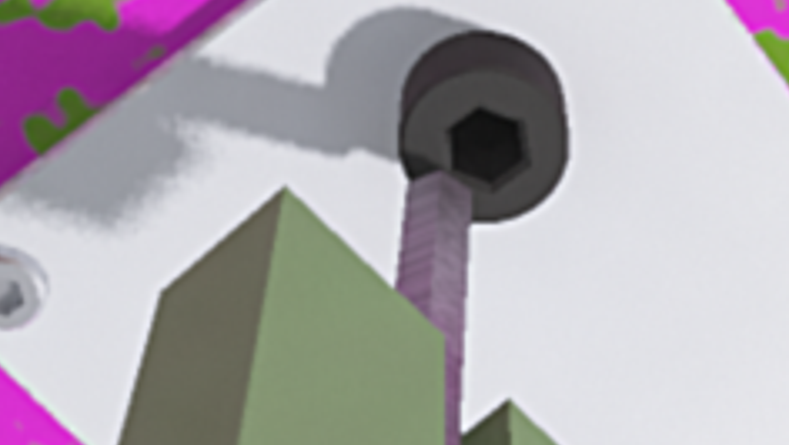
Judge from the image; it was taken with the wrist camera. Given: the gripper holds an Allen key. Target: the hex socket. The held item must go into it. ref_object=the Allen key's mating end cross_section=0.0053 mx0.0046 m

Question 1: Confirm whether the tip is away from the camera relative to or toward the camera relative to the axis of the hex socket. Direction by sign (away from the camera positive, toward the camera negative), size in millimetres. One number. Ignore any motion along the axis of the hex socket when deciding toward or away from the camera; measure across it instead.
+3.6
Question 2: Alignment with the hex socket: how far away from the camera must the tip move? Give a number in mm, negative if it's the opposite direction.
-3.6
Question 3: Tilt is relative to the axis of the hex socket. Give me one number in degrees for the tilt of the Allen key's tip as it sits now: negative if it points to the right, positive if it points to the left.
-1.7°
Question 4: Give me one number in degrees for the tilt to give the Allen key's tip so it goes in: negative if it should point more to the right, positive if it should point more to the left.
+1.7°
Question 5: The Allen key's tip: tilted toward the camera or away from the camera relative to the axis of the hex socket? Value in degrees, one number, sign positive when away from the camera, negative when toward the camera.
-1.3
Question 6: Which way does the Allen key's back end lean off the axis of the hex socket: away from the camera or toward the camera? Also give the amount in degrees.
1.3° away
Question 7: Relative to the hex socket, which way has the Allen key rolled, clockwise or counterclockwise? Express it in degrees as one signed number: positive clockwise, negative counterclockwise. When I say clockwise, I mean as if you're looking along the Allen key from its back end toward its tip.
+13.2
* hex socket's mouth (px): (484, 148)
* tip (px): (438, 202)
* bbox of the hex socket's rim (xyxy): [445, 110, 523, 185]
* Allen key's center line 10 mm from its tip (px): (432, 268)
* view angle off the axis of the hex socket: 23.0°
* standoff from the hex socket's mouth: 1.3 mm
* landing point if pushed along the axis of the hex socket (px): (438, 194)
